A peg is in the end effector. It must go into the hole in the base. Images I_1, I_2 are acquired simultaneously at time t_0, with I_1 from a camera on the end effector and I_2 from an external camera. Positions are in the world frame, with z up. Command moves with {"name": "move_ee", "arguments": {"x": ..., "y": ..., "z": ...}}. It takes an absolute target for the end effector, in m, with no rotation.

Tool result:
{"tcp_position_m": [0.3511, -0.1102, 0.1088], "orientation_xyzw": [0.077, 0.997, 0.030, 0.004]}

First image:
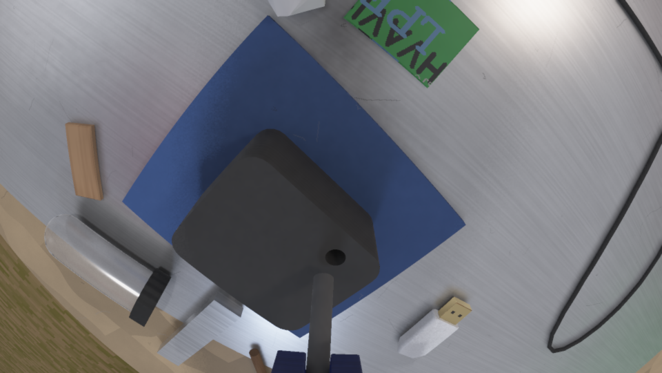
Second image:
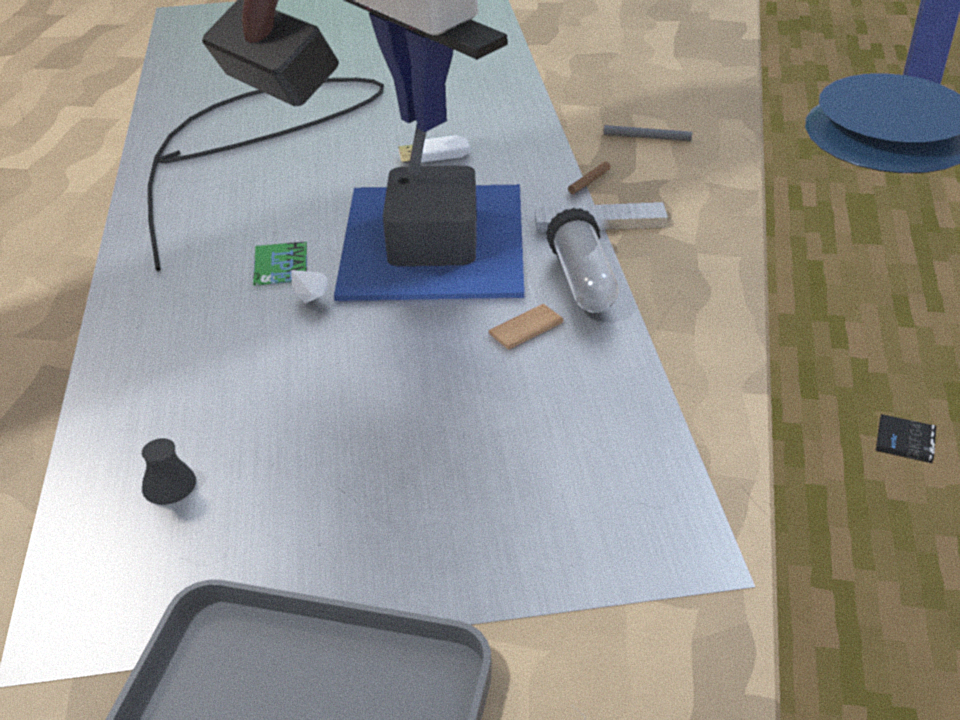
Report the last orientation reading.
[0.077, 0.997, 0.030, 0.004]
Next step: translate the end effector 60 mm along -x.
{"name": "move_ee", "arguments": {"x": 0.2911, "y": -0.1102, "z": 0.1088}}
